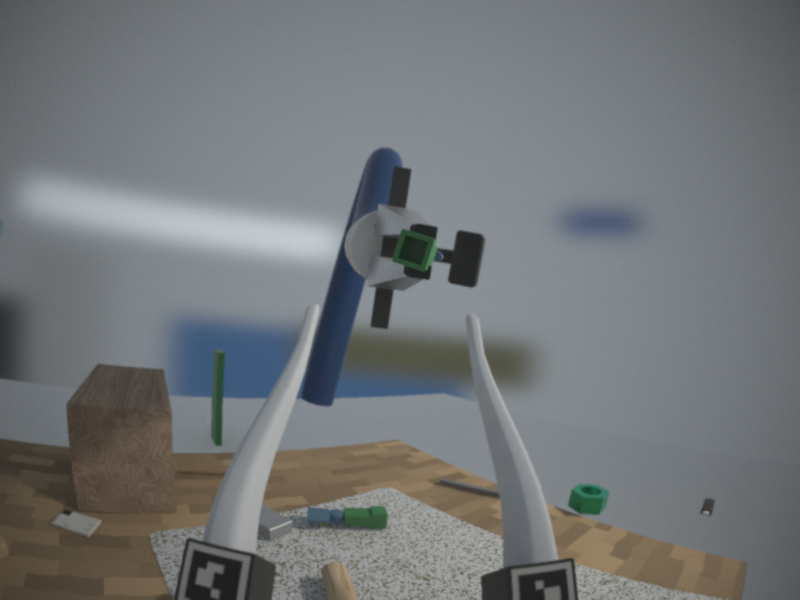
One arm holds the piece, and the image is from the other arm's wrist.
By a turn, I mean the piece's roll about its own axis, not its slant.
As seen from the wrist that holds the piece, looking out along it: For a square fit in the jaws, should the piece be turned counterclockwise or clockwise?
Clockwise
